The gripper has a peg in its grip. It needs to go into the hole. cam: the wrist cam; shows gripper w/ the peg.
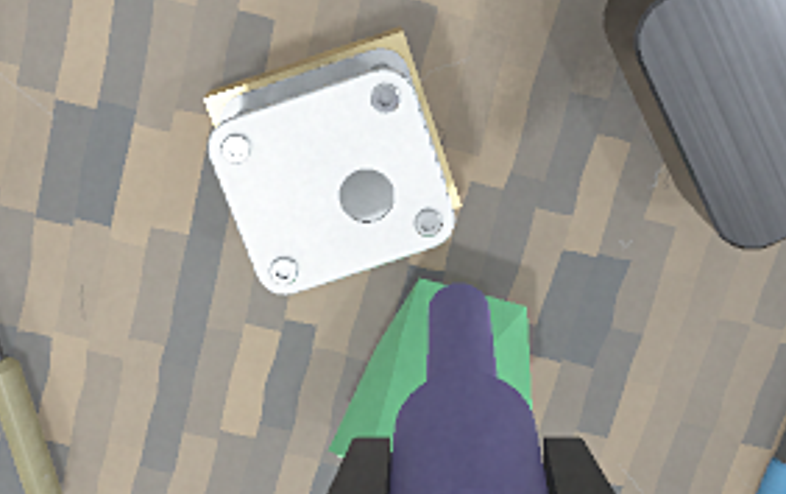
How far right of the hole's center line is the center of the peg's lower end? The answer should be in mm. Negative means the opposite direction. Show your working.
Tip at (458, 309), hole at (366, 195)
Gap along the axis ≈ 38.3 mm
Pushed straight in, it lands at (442, 239)
Its miss has a component of 68.8 px right
Scale that way ≈ 5.16 px/mm
Offset = 68.8 / 5.16 = 13.3 mm
Final answer: 13.3

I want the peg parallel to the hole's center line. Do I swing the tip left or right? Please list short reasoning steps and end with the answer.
Tip at (458, 309)
50 mm back along its center line: (465, 450)
If it were straight, that would be at (490, 450)
The difference has a component of 24.8 px left
At about 7.85 px/mm, that's 24.8 / 7.85 = 3.2 mm
Its tail end leans asin(3.2 / 50) = 4° that way, so its tip points right
Final answer: left

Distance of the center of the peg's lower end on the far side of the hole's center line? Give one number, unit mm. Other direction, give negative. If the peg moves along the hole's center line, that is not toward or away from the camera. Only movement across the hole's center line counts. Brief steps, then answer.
Tip at (458, 309), hole at (366, 195)
Gap along the axis ≈ 38.3 mm
Pushed straight in, it lands at (442, 239)
Its miss has a component of 53.4 px away from the camera
Scale that way ≈ 4.95 px/mm
Offset = 53.4 / 4.95 = 10.8 mm
Final answer: 10.8

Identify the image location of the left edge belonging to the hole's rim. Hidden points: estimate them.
(339, 199)

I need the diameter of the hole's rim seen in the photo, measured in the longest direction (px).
56 px

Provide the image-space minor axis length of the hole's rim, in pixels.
54 px

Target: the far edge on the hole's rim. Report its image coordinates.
(370, 222)

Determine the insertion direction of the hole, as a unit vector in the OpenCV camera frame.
[-0.06, -0.32, 0.95]

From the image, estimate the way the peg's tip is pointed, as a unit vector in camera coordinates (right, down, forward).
[0.00, -0.32, 0.95]

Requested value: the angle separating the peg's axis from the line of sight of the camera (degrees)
21°
